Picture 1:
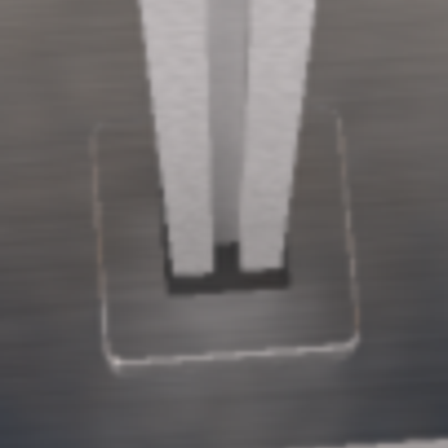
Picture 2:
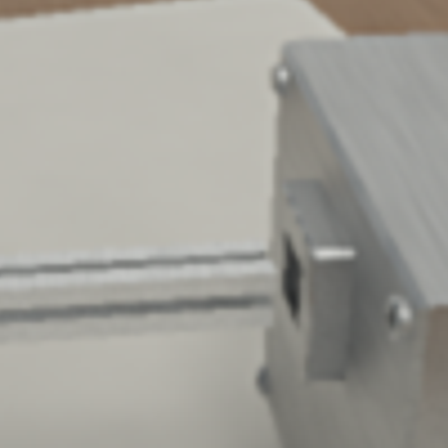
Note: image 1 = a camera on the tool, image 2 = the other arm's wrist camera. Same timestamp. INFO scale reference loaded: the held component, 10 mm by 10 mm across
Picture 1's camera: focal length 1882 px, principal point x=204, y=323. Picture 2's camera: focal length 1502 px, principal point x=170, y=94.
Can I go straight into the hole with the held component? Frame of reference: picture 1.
Yes. It's lined up and straight, so guide it straight in.
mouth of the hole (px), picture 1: x=224, y=233
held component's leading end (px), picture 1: x=223, y=220
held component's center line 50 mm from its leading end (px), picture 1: x=222, y=39
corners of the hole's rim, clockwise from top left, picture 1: x=158, y=178, x=280, y=169, x=290, y=288, x=166, y=297
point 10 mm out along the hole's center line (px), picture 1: x=223, y=206
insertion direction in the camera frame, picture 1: [0.01, 0.19, 0.98]
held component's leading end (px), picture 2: x=267, y=282
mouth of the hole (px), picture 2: x=291, y=279
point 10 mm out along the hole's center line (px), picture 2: x=230, y=283
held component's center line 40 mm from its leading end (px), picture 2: x=18, y=298
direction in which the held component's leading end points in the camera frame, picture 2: [0.99, -0.04, 0.14]
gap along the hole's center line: 4.0 mm
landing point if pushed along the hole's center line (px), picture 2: x=291, y=280
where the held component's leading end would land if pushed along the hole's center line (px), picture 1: x=223, y=230
